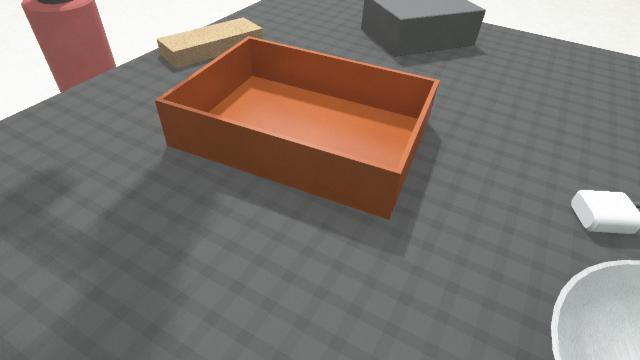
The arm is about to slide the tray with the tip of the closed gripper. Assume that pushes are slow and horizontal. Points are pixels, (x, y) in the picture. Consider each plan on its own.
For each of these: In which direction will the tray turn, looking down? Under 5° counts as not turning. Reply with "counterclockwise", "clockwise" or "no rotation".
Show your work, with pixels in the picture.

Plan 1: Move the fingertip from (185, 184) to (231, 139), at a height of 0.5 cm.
Center of mass: (306, 120)
Looking along the push, its line passes 5.3 cm left of the center of mass.
Pushing on the left turns it clockwise.
Answer: clockwise

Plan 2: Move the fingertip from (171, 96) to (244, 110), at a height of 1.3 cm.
Center of mass: (306, 120)
Looking along the push, its line passes 0.1 cm right of the center of mass.
That leaves almost no lever to turn it.
Answer: no rotation

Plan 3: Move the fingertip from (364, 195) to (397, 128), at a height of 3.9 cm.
Center of mass: (306, 120)
Looking along the push, its line passes 8.5 cm right of the center of mass.
Pushing on the right turns it counterclockwise.
Answer: counterclockwise

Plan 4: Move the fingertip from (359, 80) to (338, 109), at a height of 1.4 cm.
Center of mass: (306, 120)
Looking along the push, its line passes 1.9 cm left of the center of mass.
Pushing on the left turns it clockwise.
Answer: clockwise

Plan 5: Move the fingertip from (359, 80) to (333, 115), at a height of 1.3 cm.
Center of mass: (306, 120)
Looking along the push, its line passes 1.9 cm left of the center of mass.
Pushing on the left turns it clockwise.
Answer: clockwise

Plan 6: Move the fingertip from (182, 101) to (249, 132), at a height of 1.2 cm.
Center of mass: (306, 120)
Looking along the push, its line passes 4.3 cm right of the center of mass.
Pushing on the right turns it counterclockwise.
Answer: counterclockwise
